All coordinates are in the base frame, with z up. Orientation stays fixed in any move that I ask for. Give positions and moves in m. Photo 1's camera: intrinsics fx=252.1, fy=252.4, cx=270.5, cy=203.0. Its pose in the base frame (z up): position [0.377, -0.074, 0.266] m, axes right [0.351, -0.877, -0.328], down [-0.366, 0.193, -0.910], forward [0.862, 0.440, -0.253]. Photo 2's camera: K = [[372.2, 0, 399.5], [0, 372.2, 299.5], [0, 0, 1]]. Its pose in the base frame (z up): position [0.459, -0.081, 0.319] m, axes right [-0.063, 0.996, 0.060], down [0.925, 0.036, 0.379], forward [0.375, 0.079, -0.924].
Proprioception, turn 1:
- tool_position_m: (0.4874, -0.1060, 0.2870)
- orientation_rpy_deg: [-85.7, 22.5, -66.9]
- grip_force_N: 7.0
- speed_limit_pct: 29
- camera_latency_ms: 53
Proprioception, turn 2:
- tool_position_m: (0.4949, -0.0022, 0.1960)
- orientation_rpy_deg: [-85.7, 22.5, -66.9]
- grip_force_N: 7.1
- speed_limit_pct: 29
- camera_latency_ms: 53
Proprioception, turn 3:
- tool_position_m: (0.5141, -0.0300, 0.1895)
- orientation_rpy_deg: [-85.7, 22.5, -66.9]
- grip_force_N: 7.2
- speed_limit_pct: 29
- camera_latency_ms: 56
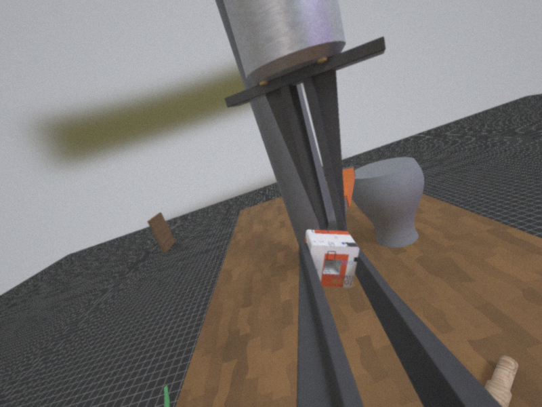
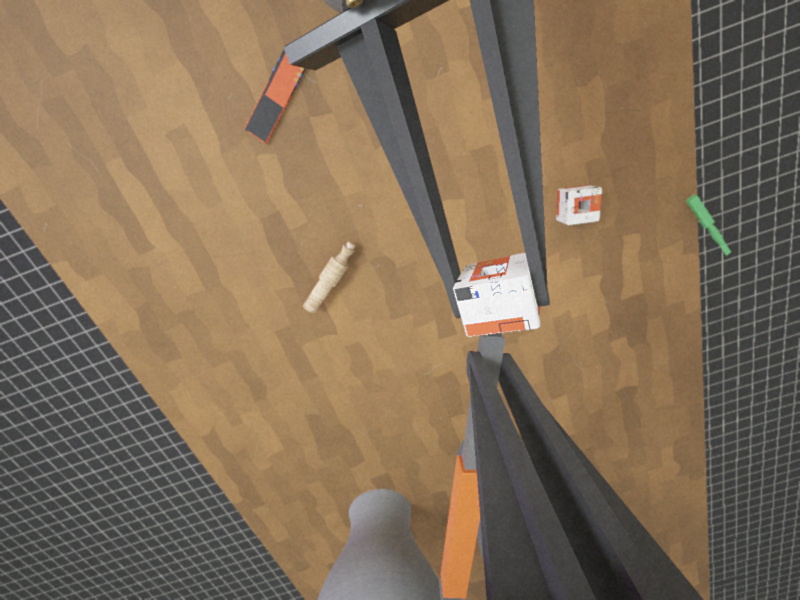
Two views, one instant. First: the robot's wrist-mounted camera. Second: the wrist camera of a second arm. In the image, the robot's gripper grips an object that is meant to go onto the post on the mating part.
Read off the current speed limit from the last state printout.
29%
